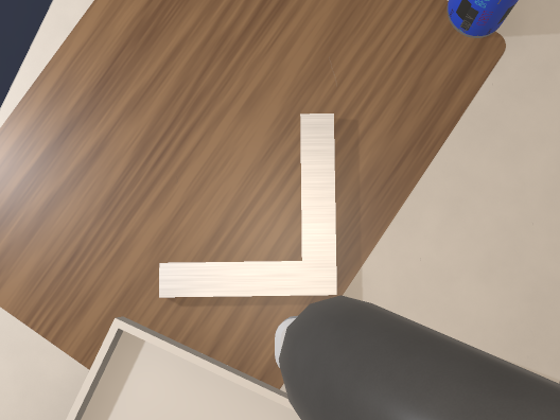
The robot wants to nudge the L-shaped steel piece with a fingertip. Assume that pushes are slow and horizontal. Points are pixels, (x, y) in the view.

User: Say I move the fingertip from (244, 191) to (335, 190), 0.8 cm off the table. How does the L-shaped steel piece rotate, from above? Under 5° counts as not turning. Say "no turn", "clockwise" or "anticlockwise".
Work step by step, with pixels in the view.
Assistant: In the view, it goes mostly right.
The center of mass is at (280, 236).
The push's line passes above the center of mass.
Pushing right, above the center of mass, turns it clockwise.
Answer: clockwise
